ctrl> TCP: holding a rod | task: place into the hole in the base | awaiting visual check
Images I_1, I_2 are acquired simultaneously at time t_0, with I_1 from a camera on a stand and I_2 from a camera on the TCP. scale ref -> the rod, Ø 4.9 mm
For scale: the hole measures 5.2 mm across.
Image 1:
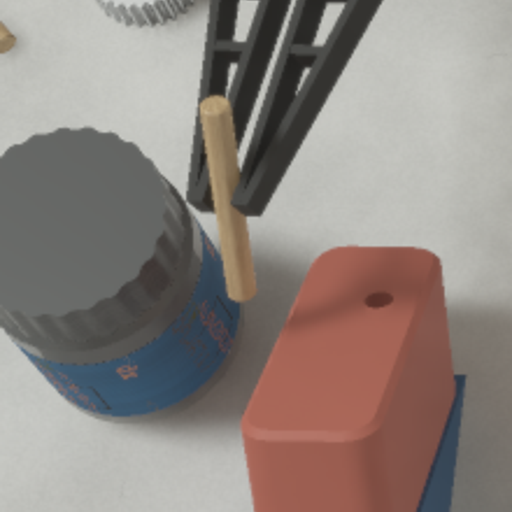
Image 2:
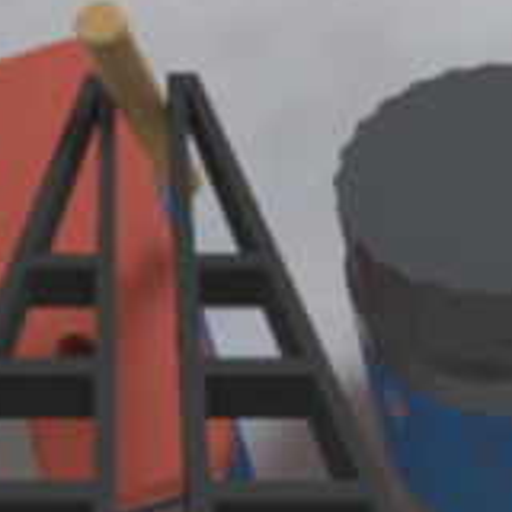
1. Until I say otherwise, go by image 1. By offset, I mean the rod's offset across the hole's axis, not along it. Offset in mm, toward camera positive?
7 mm

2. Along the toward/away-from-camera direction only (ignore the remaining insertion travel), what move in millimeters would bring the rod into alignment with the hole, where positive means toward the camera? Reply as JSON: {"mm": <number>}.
{"mm": -7}

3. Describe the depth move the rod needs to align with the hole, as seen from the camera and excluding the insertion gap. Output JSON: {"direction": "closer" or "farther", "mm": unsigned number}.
{"direction": "farther", "mm": 7}

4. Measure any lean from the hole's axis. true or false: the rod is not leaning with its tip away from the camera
false

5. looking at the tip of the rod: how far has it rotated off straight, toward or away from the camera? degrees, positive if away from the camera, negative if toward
+11°

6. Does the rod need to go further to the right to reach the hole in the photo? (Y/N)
Y

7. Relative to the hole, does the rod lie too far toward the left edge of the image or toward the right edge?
It lies too far toward the left edge.
